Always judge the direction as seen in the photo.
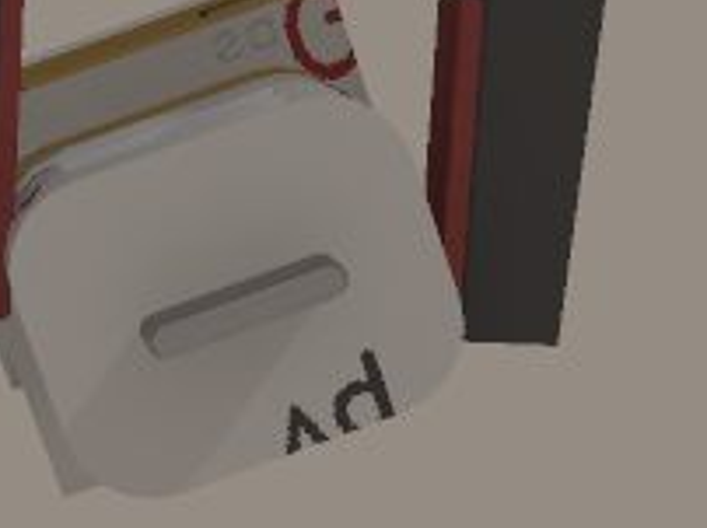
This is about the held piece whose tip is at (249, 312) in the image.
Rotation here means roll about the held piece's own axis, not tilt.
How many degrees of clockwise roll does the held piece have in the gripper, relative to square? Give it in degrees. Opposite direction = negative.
-23
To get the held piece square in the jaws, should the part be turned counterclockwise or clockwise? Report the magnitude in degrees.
23 degrees clockwise
